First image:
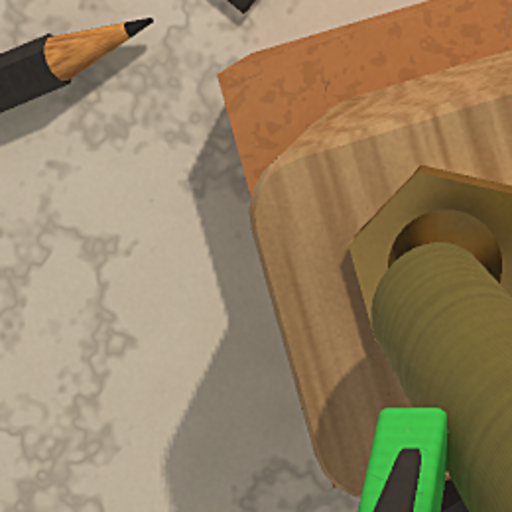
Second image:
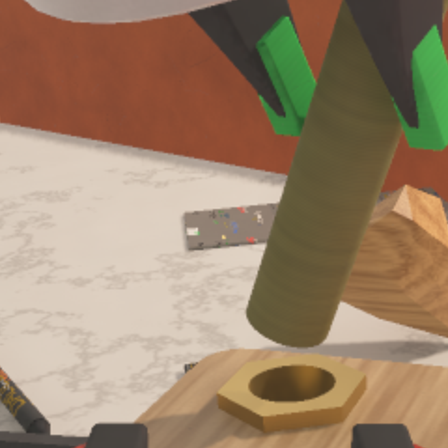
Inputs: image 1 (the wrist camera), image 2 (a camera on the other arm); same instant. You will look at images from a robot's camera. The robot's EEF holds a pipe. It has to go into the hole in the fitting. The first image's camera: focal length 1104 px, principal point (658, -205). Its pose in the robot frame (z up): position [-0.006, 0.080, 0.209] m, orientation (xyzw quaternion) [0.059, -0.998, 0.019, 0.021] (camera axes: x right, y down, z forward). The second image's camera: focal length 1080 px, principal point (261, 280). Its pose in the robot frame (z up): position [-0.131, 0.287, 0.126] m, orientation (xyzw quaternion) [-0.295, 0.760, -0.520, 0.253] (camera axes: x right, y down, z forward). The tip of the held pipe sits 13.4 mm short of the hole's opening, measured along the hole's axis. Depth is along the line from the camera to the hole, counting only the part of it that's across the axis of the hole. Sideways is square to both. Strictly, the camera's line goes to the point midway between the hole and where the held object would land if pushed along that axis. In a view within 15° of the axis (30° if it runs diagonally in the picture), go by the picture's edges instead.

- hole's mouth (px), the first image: (445, 267)
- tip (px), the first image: (431, 304)
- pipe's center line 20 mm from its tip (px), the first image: (470, 358)
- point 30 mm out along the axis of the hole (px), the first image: (409, 359)
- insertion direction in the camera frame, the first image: [-0.04, 0.04, 1.00]
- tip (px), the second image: (287, 321)
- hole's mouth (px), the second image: (291, 383)
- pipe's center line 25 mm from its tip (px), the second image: (323, 213)
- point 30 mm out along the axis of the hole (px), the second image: (281, 241)
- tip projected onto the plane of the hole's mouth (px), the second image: (291, 383)
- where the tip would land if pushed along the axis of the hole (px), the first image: (445, 267)

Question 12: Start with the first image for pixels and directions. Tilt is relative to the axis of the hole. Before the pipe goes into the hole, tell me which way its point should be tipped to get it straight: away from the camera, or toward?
Toward

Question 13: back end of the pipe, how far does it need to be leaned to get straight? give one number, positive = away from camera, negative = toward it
+11°

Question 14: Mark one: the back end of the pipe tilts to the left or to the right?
right

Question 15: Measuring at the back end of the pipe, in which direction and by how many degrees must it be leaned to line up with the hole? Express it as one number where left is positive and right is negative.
+21°
